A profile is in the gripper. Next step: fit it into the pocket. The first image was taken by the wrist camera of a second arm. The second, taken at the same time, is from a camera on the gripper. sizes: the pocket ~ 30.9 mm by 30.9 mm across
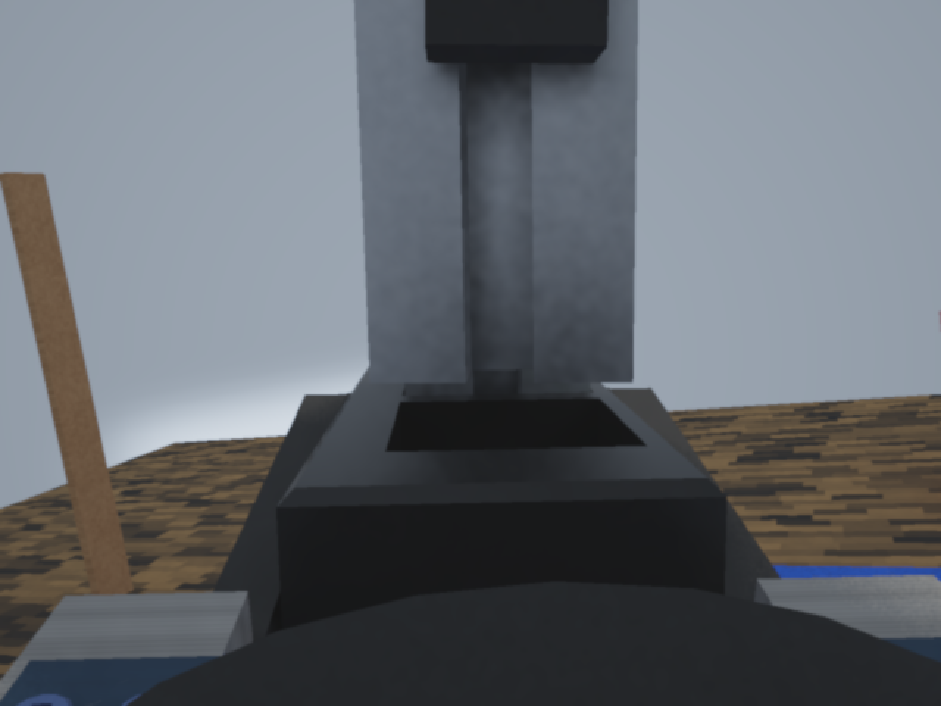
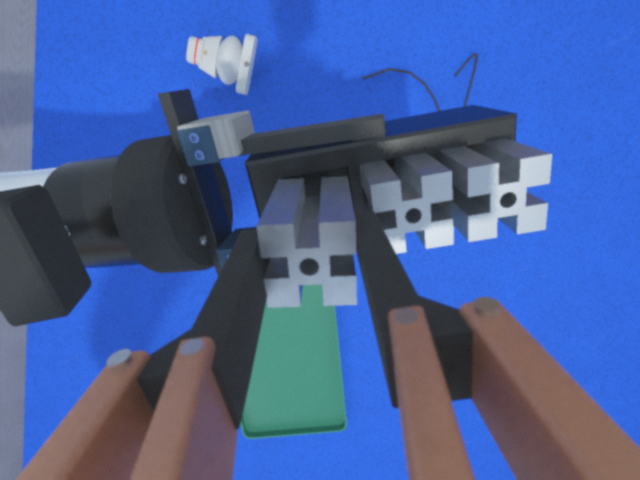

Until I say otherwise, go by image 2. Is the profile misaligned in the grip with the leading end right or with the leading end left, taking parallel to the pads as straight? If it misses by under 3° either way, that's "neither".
neither

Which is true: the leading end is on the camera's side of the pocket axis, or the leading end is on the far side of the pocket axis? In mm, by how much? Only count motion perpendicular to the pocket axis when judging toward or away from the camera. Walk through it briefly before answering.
Image 2: leading end at (314, 210), pocket at (320, 204)
Image 1: leading end at (505, 360), pocket at (507, 420)
Let g be the gap along the axis, d the offset away from image 2's camera, and s the offset to the right in image 2
s ≈ -2.7 mm
In image 2 it looks 2.9 mm out along the axis: 0.32 g + 0.95 d + 0.02 s = 2.9
In image 1 it looks 8.0 mm out along the axis: 0.98 g - 0.02 d + 0.21 s = 8.0
Solving: g = 8.7 mm, d = 0.2 mm
=> 0.2 mm to the far side

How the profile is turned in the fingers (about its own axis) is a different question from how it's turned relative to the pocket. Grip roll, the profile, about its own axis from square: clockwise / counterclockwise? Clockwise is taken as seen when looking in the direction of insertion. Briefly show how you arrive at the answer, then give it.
Across its leading end, its midline runs from (281, 212) to (348, 209)
Square in the fingers, that would run from (282, 215) to (347, 205)
So it's rolled about 7° clockwise
=> clockwise

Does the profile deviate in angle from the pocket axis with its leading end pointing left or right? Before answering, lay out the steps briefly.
Leading end at (314, 210)
50 mm back along its center line: (309, 263)
If it were straight, that would be at (314, 263)
The difference has a component of 5.3 px left
At about 3.07 px/mm, that's 5.3 / 3.07 = 1.7 mm
Its rear end leans asin(1.7 / 50) = 2° that way, so its leading end points right
=> right

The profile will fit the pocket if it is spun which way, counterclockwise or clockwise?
counterclockwise

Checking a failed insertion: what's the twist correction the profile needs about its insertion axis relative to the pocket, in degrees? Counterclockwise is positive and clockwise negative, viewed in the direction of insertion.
7°
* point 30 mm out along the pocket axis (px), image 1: (504, 197)
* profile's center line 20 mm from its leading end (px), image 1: (503, 206)
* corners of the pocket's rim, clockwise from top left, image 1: (400, 401), (599, 397), (647, 446), (385, 451)
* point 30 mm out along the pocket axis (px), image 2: (321, 228)
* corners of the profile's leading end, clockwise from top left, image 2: (278, 179), (347, 176), (348, 239), (284, 242)
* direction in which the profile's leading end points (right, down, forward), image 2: [0.02, -0.41, 0.91]
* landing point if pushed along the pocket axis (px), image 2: (314, 204)
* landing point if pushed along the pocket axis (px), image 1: (506, 425)
